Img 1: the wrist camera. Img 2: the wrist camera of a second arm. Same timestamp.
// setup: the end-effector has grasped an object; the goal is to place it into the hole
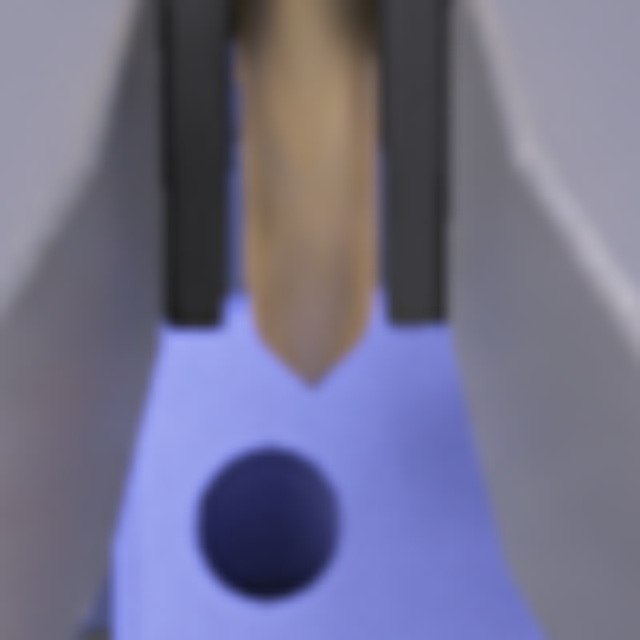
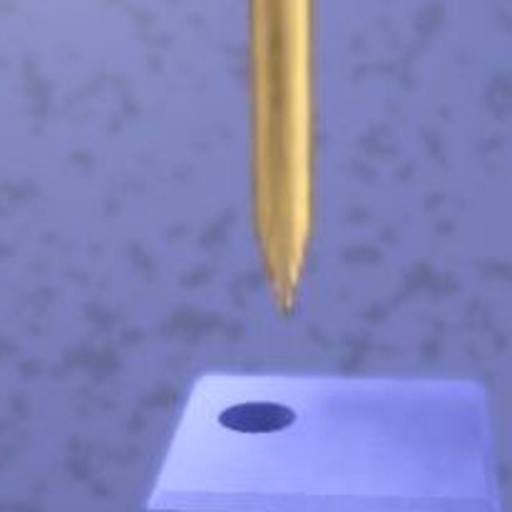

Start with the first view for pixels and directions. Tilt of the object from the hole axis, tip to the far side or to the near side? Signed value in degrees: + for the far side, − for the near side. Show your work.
If it were straight, the object would be seen about 17° from end-on
It's seen about 22° from end-on
Its rear end leans 22 - 17 = 5° to the far side, so its tip points to the near side
=> -5

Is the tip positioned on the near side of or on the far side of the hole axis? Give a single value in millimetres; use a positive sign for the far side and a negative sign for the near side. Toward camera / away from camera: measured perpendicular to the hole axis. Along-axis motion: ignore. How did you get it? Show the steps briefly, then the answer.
The first view: tip at (312, 382), hole at (268, 523)
The second view: tip at (284, 312), hole at (257, 417)
Let g be the gap along the axis, d the offset away from the first view's camera, and s the offset to the right in the first view
s ≈ 2.2 mm
In the first view it looks 6.0 mm out along the axis: 0.26 g + 0.97 d - 0.02 s = 6.0
In the second view it looks 9.6 mm out along the axis: 0.91 g + 0.4 d - 0.05 s = 9.6
Solving: g = 9.0 mm, d = 3.8 mm
=> 3.8
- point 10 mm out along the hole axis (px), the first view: (266, 463)
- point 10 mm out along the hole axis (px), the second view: (255, 315)
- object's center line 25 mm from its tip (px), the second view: (281, 34)
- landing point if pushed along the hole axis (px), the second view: (285, 401)
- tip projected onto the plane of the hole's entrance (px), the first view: (312, 439)

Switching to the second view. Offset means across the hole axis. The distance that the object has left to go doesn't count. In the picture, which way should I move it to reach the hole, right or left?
left

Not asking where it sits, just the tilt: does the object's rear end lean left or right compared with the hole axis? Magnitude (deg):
0 degrees
